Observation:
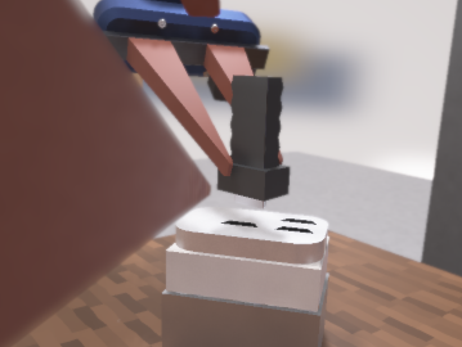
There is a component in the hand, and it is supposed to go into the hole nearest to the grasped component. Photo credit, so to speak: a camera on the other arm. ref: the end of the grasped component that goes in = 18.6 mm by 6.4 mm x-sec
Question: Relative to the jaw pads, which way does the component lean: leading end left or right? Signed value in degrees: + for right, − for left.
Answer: 1
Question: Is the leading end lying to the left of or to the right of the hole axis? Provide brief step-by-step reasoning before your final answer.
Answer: Leading end at x=252, y=204, hole at x=240, y=223
Gap along the axis ≈ 10.4 mm
Pushed straight in, it lands at x=251, y=224
Its miss has a component of 11.1 px right
Scale that way ≈ 2.04 px/mm
Offset = 11.1 / 2.04 = 5.4 mm
Answer: Right
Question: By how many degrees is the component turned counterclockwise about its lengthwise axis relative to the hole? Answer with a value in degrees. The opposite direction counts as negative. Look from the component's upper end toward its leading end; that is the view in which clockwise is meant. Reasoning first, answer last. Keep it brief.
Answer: Across its leading end, its midline runs from x=238, y=200 to x=266, y=207
Matched to the hole, that would run from x=234, y=202 to x=269, y=206
So it's rolled about 26° clockwise
Answer: -26
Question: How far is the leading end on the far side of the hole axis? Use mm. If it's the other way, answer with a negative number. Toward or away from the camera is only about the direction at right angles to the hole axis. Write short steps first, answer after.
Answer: Leading end at x=252, y=204, hole at x=240, y=223
Gap along the axis ≈ 10.4 mm
Pushed straight in, it lands at x=251, y=224
Its miss has a component of 0.8 px to the near side
Scale that way ≈ 0.6 px/mm
Offset = 0.8 / 0.6 = 1.3 mm
Answer: -1.3
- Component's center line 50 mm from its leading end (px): x=256, y=99
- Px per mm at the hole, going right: 2.0
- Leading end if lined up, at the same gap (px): x=241, y=203
